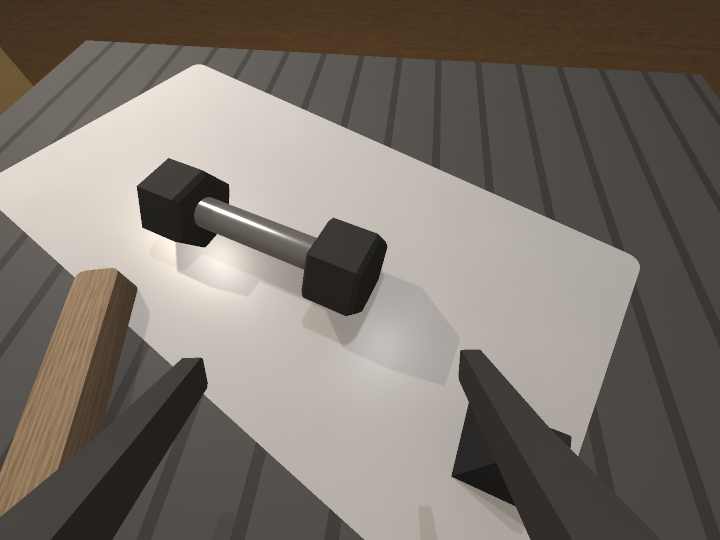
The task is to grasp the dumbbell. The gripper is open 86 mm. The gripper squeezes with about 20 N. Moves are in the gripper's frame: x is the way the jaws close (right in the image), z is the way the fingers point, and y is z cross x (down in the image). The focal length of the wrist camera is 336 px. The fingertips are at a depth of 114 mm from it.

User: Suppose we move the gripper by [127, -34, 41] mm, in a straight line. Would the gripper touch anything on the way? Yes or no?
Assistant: No
